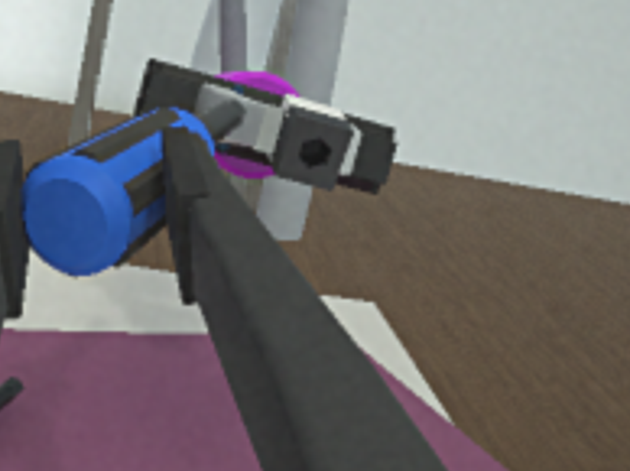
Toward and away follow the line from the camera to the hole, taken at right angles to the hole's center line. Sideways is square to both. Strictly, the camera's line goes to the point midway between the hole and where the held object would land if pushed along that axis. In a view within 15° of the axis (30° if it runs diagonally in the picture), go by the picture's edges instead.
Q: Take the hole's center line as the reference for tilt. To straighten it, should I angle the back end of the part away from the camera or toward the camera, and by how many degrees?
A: Away from the camera, 14.5 degrees
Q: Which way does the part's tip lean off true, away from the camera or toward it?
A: Away
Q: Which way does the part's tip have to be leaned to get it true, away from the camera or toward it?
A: Toward
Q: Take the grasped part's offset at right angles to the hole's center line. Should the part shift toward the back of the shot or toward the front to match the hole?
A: Toward the back
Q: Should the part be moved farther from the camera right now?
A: Yes
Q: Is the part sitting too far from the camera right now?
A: No
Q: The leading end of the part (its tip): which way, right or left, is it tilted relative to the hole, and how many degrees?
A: Right, 15.0°
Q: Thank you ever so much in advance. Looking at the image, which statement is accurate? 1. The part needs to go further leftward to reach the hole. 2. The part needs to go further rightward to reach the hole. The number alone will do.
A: 2
